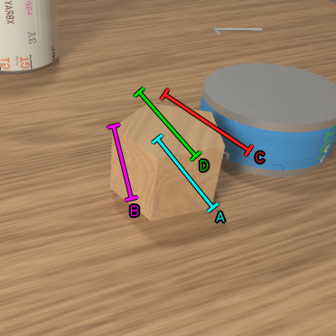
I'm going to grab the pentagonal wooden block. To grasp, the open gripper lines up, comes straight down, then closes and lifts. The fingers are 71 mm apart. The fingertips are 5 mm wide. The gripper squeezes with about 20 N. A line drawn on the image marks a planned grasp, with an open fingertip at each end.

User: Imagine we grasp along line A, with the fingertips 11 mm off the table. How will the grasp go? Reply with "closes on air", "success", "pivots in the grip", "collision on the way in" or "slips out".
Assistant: success
